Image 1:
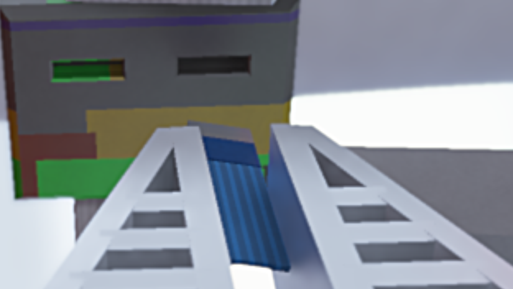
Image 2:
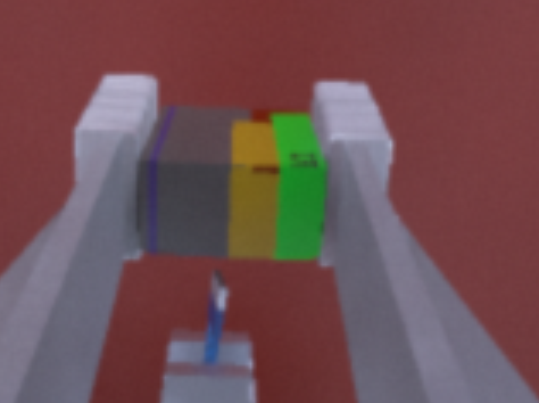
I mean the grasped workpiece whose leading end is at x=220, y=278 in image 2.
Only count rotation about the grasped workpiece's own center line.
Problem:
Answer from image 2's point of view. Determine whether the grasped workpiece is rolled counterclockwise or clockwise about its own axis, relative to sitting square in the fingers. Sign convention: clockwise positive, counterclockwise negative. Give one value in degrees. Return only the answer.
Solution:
-10.8
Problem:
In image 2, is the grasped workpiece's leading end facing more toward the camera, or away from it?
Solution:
Toward
